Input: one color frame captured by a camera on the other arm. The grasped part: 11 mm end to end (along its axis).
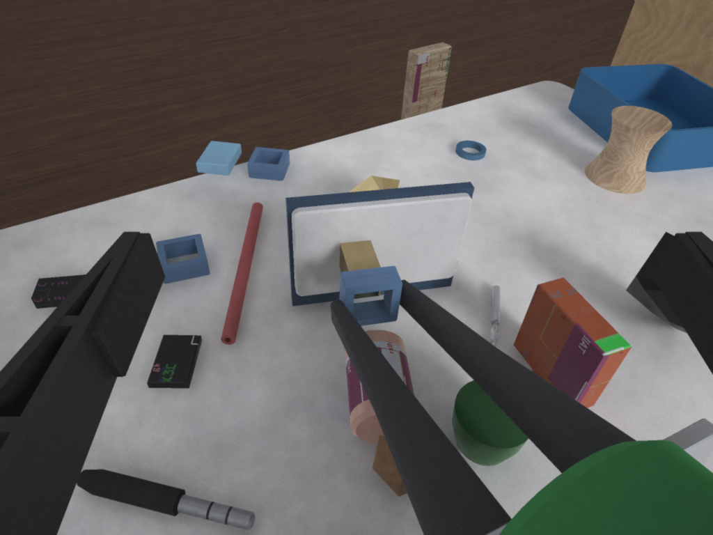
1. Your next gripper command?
It's lined up and straight, so slide it straight on.

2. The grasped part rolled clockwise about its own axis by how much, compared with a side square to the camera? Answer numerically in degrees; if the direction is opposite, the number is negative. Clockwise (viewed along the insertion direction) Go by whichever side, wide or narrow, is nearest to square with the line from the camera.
16

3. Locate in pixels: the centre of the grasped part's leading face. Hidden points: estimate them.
[366, 288]

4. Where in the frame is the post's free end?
[366, 288]

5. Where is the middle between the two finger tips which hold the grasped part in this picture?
[368, 298]

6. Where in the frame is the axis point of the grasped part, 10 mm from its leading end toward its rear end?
[371, 303]

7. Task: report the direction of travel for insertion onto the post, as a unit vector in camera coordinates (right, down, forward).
[-0.22, -0.67, 0.71]

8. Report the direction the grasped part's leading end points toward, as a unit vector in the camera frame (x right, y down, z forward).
[-0.22, -0.66, 0.72]

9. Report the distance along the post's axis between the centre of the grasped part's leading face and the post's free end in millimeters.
0.2 mm

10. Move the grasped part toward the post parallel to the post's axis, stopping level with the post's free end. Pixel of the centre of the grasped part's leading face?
[366, 288]
